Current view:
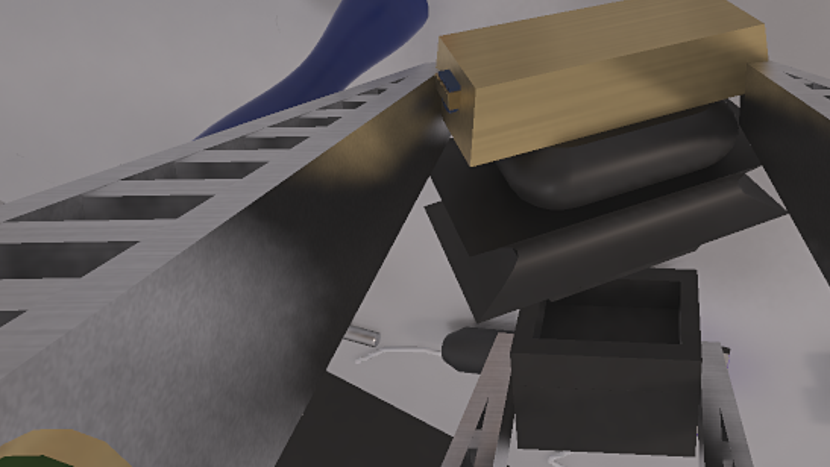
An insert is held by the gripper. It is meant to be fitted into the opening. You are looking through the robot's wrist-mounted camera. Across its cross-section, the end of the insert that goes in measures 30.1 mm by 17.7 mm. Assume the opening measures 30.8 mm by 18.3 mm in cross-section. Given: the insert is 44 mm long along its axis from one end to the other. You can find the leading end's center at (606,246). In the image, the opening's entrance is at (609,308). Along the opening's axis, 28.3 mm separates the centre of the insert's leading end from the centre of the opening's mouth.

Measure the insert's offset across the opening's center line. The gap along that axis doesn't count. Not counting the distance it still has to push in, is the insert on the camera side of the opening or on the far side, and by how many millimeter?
On the camera side, 13 mm.

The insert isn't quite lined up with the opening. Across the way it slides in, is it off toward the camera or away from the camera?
toward

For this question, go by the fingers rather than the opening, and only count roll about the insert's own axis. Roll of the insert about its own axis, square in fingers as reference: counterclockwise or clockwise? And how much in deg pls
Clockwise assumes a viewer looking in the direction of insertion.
counterclockwise, 25°

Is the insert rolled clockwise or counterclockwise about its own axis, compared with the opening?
counterclockwise
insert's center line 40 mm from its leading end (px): (605,53)
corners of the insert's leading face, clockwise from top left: (517,243), (651,200), (696,250), (551,302)
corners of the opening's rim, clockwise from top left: (544,276), (680,281), (681,344), (532,338)
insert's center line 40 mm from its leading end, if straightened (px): (605,53)
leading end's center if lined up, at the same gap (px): (609,203)
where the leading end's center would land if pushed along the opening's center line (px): (606,356)
